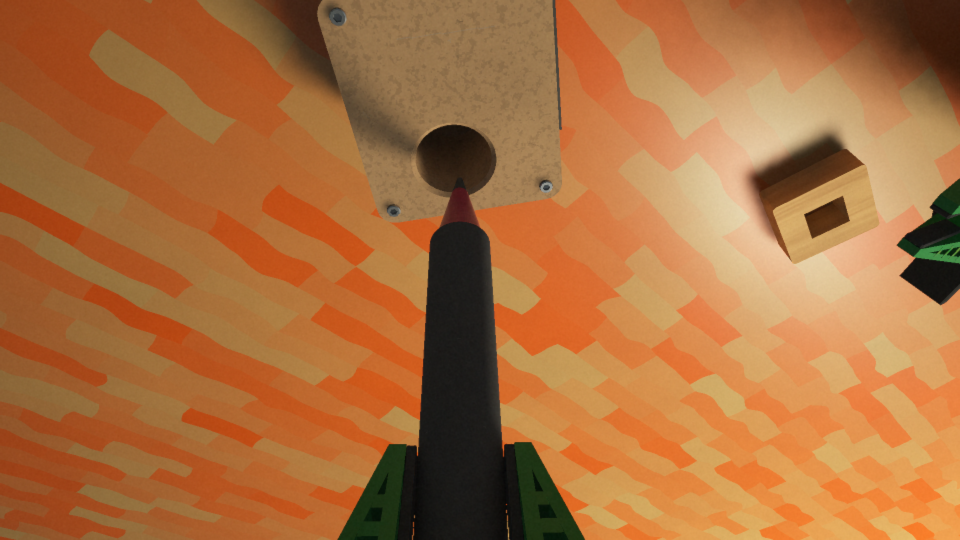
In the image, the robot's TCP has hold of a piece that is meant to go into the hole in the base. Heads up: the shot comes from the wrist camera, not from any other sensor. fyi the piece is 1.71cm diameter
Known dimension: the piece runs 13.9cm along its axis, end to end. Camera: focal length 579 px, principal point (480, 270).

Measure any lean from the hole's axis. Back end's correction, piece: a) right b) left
a
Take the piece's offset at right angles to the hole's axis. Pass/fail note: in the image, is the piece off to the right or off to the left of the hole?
Off to the right
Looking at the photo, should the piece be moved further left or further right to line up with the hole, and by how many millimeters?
Further left, 1 mm
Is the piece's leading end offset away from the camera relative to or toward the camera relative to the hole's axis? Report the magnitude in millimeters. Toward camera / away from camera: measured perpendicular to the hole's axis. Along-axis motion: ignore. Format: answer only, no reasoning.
away, 6 mm
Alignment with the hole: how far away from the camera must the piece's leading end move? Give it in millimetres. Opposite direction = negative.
-6
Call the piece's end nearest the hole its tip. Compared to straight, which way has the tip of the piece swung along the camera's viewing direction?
Toward the camera
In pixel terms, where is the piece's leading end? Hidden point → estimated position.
(459, 179)
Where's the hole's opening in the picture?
(453, 162)
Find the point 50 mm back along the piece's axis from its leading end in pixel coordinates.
(460, 287)
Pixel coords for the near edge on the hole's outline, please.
(450, 126)
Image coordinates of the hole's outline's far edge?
(456, 194)
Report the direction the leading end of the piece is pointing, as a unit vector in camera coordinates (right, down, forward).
[-0.03, -0.68, 0.73]
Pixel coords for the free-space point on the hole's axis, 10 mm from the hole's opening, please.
(455, 178)
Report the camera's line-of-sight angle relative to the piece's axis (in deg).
33.9°
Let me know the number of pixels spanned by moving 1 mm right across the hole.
3.1
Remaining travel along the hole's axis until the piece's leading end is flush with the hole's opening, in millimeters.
2 mm
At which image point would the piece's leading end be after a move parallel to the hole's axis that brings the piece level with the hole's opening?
(459, 176)
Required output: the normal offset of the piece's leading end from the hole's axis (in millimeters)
6 mm
